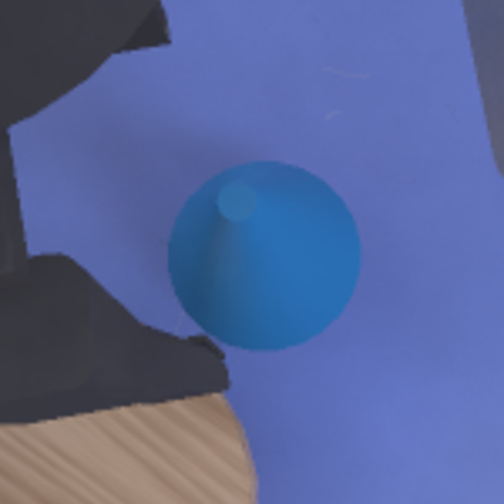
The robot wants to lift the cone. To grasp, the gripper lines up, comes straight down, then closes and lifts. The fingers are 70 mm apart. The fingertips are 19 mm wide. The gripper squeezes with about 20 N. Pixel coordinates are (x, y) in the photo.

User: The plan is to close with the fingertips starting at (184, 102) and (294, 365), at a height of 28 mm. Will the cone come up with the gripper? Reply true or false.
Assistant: true
